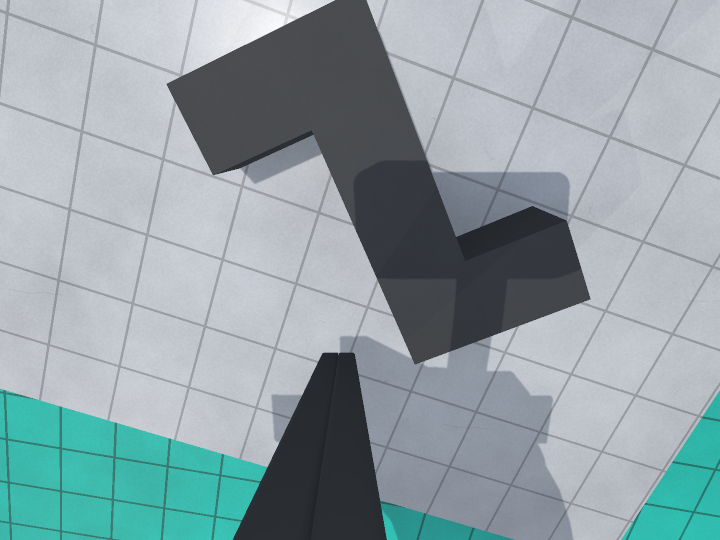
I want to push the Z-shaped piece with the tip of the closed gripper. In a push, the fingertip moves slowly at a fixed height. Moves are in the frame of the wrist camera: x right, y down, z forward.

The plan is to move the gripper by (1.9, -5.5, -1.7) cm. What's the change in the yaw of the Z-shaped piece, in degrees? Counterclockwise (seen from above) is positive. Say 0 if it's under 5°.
19

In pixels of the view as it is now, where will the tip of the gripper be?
(398, 191)
